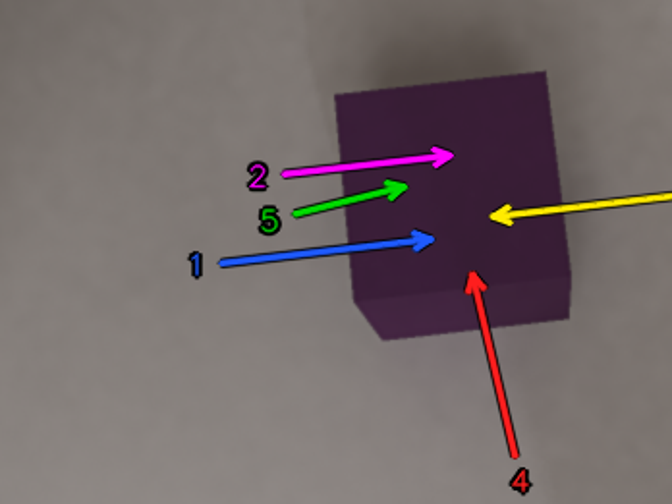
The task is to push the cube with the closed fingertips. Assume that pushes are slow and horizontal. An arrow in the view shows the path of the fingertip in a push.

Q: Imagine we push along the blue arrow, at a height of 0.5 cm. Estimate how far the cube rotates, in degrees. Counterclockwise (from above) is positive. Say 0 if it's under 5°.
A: 0
